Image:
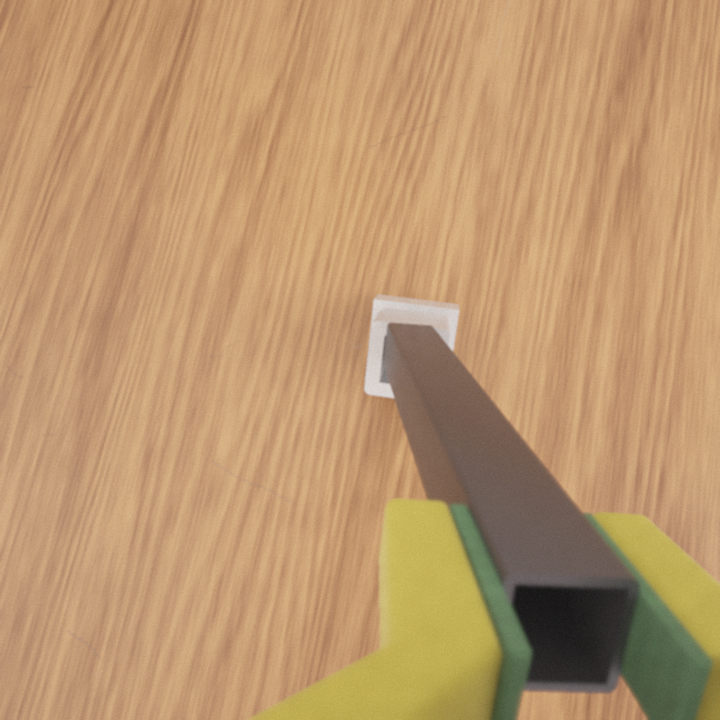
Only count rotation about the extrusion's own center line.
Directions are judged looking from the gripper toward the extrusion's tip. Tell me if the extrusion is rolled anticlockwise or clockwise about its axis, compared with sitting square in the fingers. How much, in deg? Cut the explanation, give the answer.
1° anticlockwise
